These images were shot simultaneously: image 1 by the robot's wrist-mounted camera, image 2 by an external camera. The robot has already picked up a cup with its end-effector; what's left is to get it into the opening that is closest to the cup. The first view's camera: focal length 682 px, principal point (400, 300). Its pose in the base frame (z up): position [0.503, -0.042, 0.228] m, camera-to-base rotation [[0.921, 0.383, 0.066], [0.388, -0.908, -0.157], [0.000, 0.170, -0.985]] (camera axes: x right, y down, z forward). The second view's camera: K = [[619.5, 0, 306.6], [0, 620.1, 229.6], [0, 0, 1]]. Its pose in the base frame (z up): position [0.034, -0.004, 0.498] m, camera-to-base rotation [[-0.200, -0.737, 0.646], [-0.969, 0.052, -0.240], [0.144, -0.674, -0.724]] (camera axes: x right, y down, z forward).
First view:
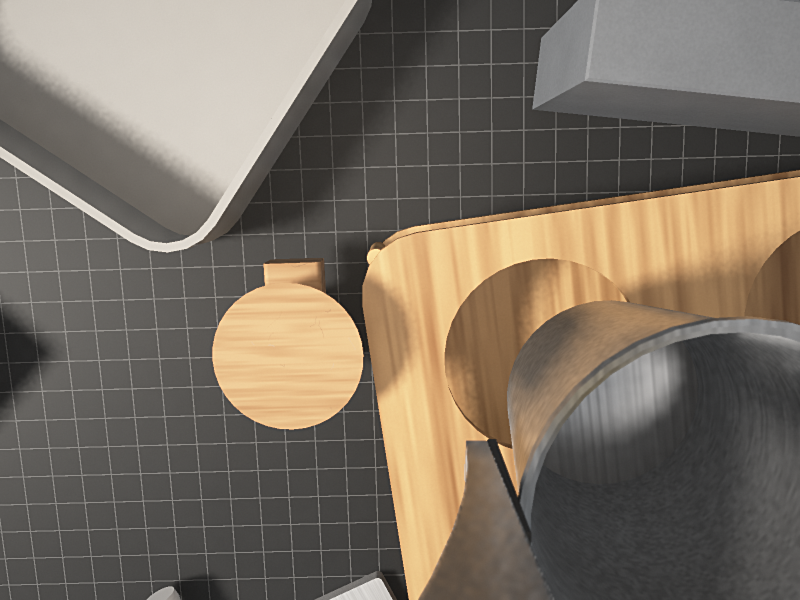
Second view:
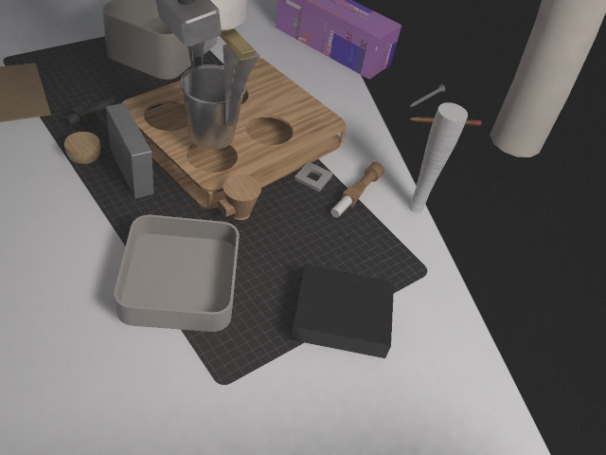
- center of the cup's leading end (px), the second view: (211, 134)
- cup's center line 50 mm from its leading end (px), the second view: (213, 97)
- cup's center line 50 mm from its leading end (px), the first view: (684, 480)
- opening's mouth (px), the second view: (212, 155)
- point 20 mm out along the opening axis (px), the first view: (561, 378)
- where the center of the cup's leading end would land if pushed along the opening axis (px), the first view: (583, 374)
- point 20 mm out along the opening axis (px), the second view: (212, 141)
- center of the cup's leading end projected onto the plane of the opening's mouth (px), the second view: (211, 148)
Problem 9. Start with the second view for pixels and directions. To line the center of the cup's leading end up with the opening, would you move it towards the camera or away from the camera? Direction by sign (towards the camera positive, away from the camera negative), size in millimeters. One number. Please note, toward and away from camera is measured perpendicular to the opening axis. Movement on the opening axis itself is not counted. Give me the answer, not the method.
12
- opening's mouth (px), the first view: (544, 358)
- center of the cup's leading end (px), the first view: (603, 395)
